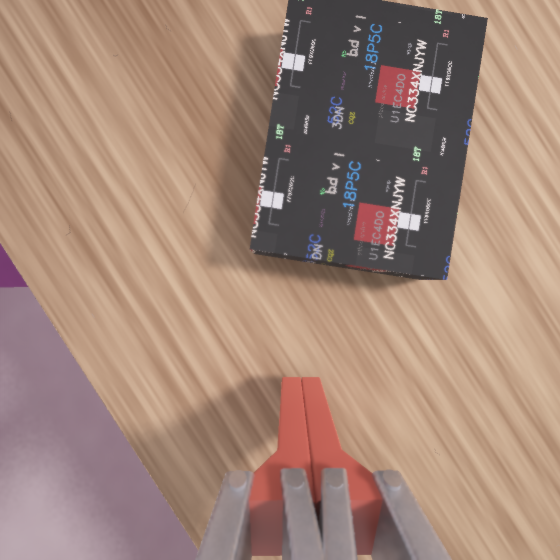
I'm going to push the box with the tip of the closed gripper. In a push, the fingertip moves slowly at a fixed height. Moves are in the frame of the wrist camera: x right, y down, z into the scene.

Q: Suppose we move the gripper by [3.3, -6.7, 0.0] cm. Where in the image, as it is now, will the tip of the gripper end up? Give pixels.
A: [376, 244]

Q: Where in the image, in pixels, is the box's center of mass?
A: [361, 145]

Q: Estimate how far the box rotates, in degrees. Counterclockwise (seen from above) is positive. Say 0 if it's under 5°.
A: 11

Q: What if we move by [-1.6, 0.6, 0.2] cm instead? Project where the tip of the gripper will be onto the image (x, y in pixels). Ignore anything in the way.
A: [262, 410]
